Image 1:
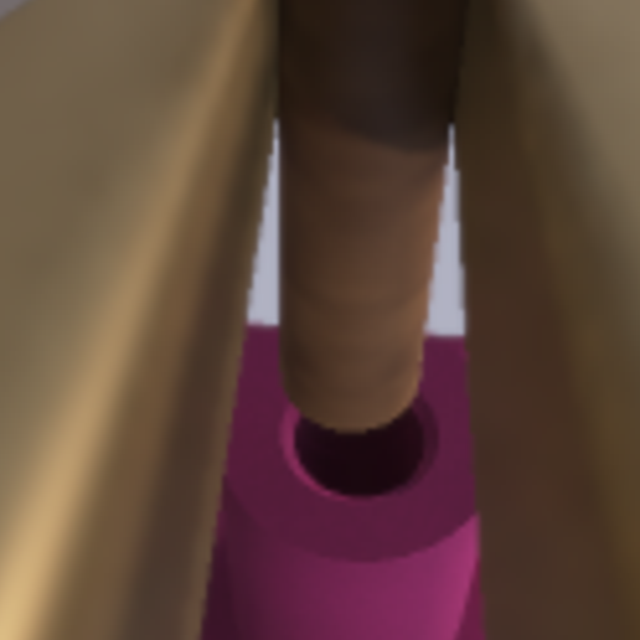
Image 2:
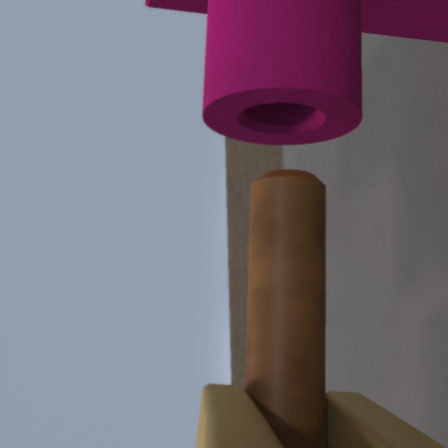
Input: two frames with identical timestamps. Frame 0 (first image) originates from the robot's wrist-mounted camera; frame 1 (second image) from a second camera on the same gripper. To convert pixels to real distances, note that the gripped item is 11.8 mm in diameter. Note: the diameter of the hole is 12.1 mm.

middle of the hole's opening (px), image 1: (359, 434)
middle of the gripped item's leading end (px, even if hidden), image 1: (349, 381)
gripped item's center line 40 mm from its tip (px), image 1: (370, 52)
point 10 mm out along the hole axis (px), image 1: (364, 376)
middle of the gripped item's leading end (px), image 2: (288, 177)
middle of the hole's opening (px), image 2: (281, 119)
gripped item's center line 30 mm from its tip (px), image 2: (285, 369)
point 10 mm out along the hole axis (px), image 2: (280, 177)
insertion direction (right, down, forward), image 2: [0.05, -0.96, 0.28]
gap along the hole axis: 10.0 mm
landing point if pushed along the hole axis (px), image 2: (289, 119)
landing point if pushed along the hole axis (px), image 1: (345, 438)
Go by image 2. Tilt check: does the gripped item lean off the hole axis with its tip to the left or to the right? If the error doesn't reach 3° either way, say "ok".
ok
